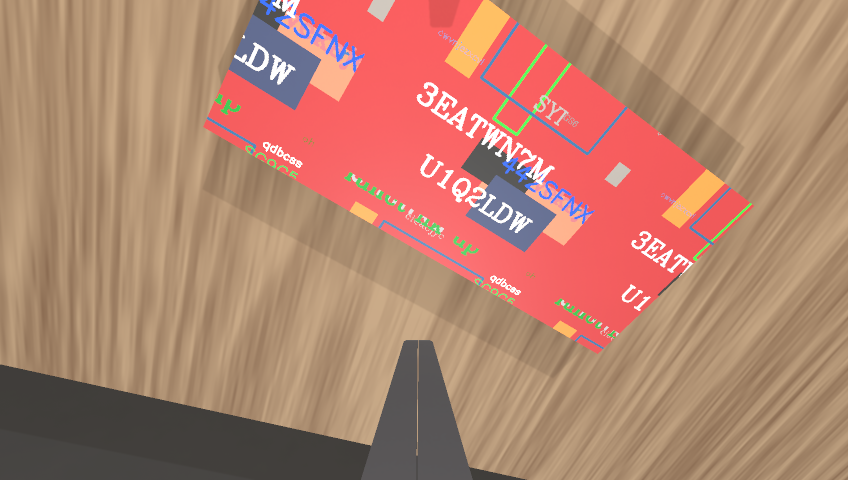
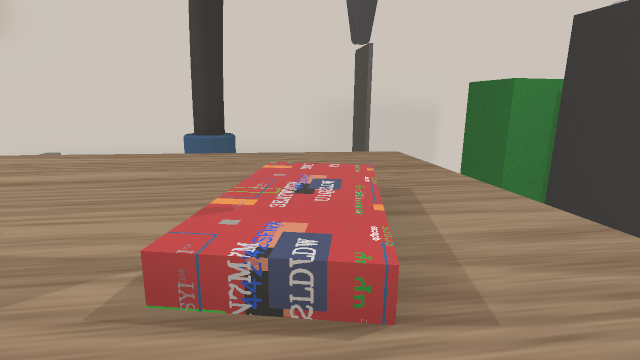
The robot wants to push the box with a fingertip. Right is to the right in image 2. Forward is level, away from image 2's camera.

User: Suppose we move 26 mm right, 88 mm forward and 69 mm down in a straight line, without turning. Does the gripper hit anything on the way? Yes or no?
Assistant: No
